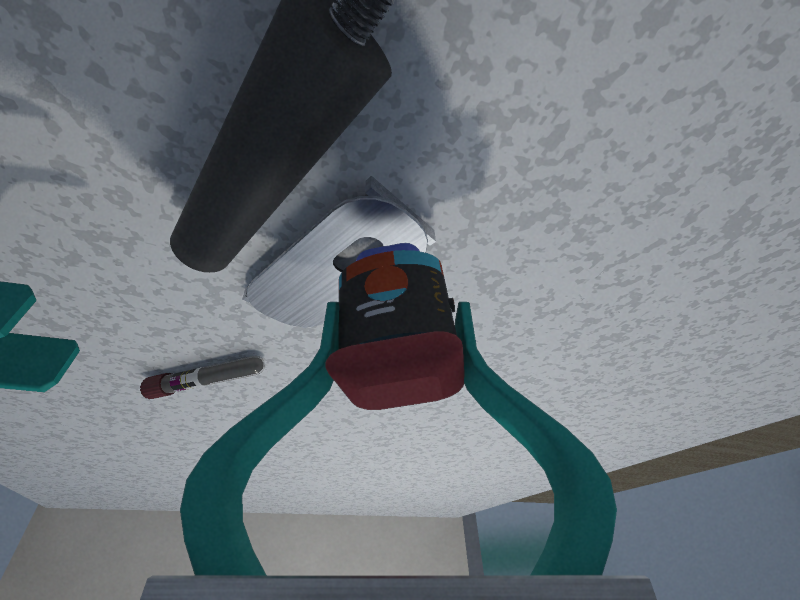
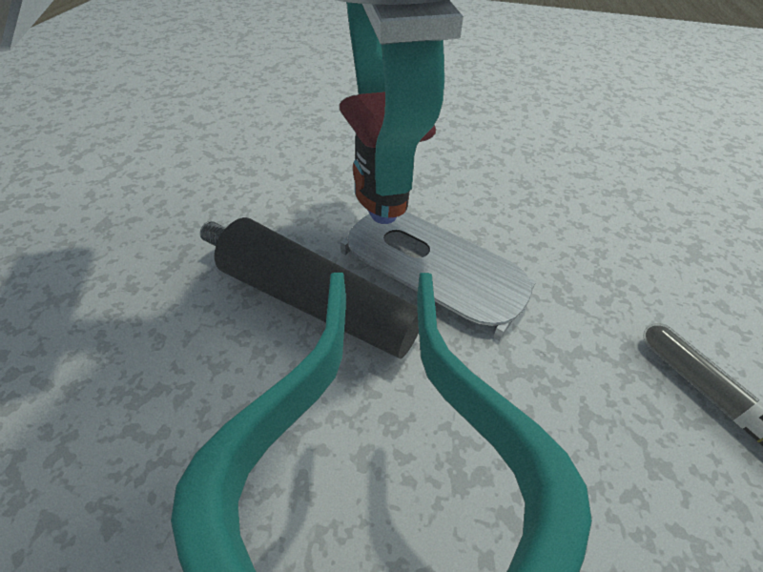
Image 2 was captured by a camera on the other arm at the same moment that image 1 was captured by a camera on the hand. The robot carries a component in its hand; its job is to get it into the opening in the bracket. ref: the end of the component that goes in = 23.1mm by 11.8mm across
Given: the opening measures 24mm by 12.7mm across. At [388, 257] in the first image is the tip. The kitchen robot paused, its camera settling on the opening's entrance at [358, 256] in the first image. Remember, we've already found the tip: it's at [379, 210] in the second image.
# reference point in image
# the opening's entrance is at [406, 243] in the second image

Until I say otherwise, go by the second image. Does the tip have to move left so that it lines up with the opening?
No
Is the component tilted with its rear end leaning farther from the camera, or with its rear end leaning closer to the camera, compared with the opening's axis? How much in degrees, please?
Farther, 3.9 deg
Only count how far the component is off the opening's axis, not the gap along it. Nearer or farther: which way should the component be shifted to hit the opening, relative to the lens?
Nearer
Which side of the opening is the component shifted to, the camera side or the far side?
The far side, 8.6 mm.
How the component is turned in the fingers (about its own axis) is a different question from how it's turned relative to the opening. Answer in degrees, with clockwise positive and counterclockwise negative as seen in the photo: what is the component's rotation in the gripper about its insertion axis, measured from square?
-9.9°
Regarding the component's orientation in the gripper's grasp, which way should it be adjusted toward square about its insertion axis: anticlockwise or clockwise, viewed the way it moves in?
Clockwise
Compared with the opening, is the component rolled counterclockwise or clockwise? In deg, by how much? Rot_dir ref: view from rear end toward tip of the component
Clockwise, 33.2 deg
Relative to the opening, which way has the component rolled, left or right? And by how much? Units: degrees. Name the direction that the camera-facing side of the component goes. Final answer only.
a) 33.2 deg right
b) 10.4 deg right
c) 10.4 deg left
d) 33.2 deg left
d
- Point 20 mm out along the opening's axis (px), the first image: [356, 296]
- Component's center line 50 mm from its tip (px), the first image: [402, 391]
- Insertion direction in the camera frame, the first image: [-0.03, -0.79, 0.61]
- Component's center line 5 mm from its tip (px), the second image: [380, 201]
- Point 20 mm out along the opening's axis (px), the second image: [410, 210]
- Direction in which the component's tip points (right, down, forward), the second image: [-0.06, 0.73, 0.68]
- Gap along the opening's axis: 11.7 mm
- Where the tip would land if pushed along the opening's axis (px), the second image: [378, 229]
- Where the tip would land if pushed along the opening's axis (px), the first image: [387, 234]
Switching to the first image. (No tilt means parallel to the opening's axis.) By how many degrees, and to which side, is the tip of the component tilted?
3.7° to the left
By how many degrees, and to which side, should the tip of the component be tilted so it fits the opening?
3.7° to the right
